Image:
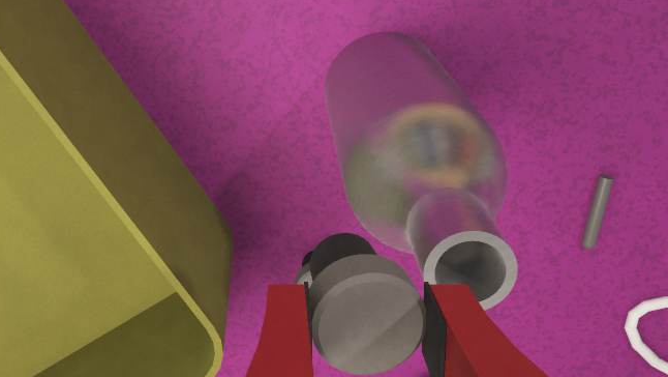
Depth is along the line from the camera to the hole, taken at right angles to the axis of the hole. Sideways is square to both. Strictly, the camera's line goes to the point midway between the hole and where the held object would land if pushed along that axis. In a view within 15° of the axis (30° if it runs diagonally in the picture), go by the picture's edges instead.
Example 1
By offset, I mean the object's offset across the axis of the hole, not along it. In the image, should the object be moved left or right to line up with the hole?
Right
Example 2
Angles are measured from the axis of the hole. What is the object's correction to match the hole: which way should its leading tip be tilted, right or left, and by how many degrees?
Right, 6.4 degrees
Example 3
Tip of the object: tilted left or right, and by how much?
Left by 6.4°
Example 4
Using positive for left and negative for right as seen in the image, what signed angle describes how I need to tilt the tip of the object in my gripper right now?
-6.4°
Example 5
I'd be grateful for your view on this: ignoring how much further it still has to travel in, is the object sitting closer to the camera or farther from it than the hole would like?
closer
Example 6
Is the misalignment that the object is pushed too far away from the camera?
No
